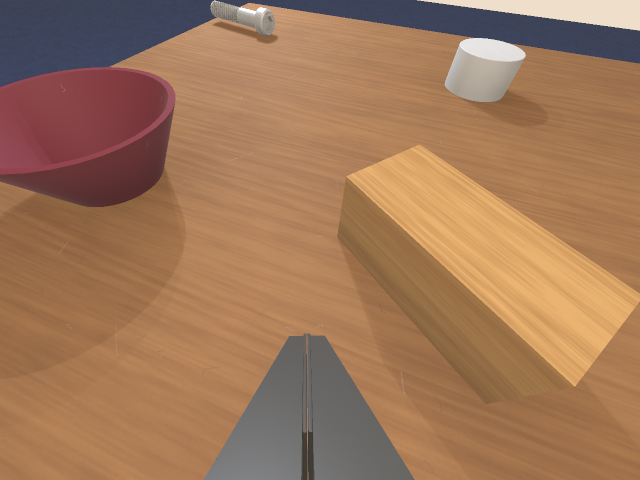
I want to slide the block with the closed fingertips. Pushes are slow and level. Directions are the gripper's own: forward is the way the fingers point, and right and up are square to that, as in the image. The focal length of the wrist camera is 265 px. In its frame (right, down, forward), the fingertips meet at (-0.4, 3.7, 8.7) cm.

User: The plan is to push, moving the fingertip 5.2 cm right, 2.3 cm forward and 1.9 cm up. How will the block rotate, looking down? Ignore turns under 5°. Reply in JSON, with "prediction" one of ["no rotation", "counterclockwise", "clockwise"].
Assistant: {"prediction": "no rotation"}
